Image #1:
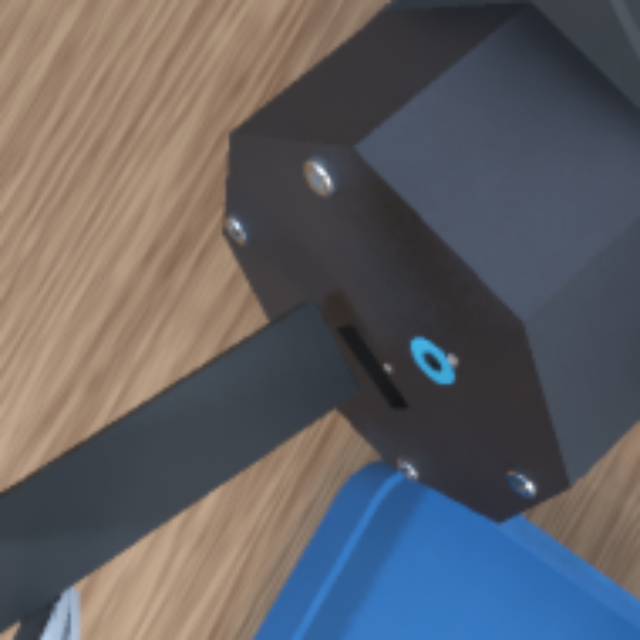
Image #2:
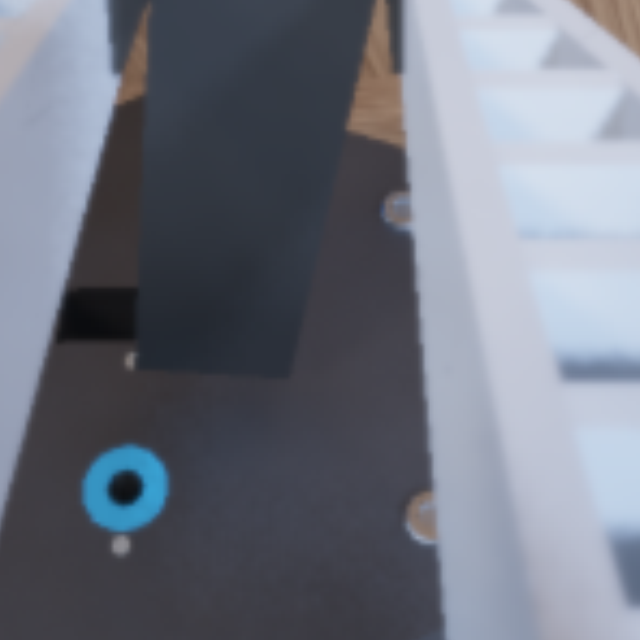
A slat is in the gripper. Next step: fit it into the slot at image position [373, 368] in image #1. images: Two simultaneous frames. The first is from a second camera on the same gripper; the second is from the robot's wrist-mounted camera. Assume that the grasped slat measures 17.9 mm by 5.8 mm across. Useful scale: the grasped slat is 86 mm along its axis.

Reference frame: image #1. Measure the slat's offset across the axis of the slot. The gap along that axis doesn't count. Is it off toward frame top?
Yes
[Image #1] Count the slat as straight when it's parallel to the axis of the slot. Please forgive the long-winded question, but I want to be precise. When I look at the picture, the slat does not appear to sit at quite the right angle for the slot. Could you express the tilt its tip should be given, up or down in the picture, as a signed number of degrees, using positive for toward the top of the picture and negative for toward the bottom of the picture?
+7.3°
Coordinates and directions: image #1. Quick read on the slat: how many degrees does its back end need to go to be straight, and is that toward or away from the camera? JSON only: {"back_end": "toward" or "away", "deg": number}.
{"back_end": "away", "deg": 2.3}
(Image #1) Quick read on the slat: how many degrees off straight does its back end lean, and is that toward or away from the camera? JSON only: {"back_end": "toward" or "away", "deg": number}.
{"back_end": "toward", "deg": 2.3}
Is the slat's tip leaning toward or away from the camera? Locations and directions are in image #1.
It's leaning away from the camera.
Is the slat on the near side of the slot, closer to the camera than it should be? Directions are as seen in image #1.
Yes
